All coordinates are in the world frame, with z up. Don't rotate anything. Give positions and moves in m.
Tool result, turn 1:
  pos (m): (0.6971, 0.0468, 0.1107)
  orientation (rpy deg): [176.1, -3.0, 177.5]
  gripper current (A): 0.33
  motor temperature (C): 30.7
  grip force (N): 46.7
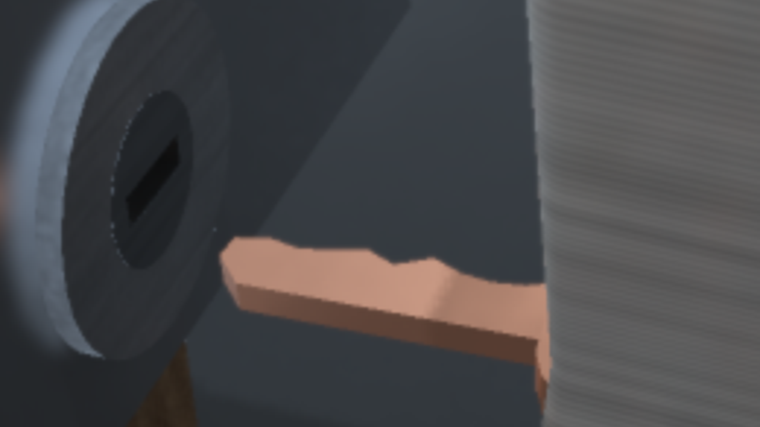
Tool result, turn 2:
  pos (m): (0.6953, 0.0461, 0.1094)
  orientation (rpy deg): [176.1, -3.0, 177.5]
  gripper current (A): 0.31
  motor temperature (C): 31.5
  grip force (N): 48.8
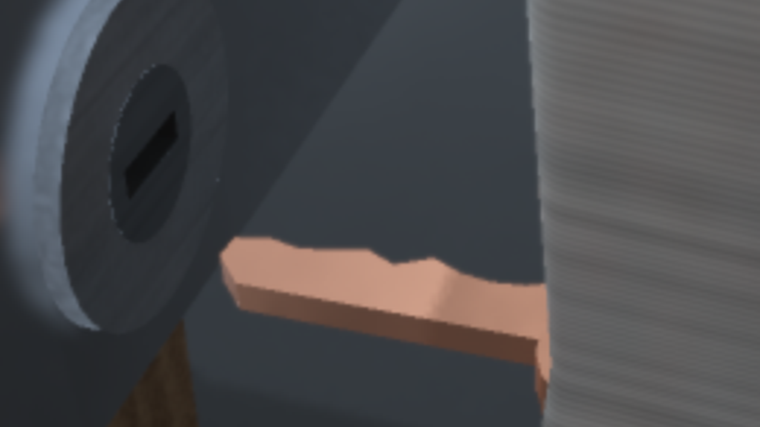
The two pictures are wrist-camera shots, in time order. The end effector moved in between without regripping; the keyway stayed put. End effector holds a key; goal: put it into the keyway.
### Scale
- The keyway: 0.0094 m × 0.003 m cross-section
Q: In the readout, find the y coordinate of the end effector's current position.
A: 0.0461 m

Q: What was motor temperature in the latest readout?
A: 31.5 C

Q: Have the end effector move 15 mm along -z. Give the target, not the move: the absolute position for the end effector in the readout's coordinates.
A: (0.6953, 0.0461, 0.0944)
